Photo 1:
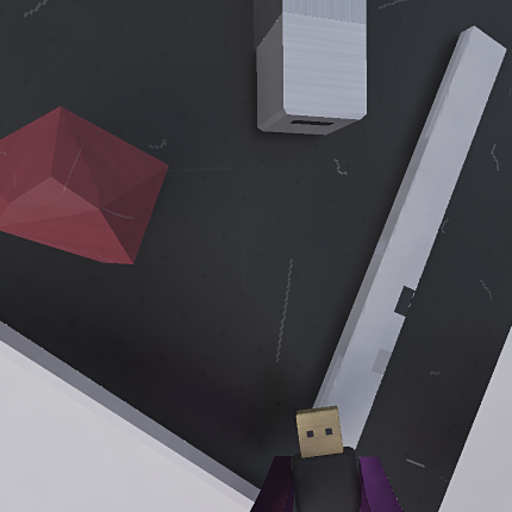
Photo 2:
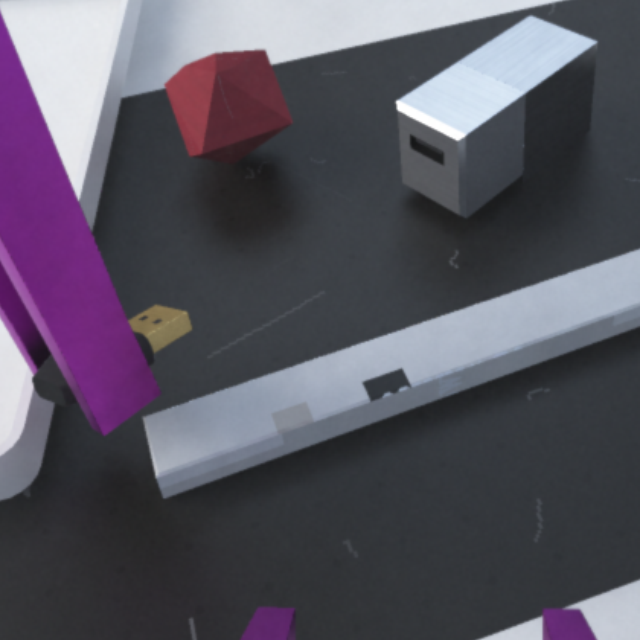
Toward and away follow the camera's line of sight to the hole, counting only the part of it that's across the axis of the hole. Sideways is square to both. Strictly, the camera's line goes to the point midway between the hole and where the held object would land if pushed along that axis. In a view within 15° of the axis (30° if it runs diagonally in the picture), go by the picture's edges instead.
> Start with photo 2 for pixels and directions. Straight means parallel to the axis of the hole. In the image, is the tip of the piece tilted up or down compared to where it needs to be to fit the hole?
down
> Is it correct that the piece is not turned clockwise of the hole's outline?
Yes
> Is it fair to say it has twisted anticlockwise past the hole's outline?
Yes
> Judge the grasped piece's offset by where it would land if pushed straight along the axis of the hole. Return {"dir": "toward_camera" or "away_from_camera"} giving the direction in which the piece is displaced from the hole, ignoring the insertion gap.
{"dir": "toward_camera"}
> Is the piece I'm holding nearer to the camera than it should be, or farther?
It's nearer than it should be.
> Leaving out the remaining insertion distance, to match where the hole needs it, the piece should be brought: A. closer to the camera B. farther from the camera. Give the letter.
B
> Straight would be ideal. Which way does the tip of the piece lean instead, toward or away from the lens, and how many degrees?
Away from the lens, 10°
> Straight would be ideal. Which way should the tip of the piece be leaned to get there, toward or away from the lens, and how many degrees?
Toward the lens, 10°
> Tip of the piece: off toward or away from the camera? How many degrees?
Away, 10°
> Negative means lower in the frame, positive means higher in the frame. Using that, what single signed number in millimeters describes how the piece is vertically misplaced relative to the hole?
+1.7 mm
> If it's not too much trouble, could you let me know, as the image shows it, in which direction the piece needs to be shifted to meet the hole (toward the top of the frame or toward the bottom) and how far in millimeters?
Toward the bottom of the frame, 1.7 mm
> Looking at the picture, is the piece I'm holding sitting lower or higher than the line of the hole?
higher
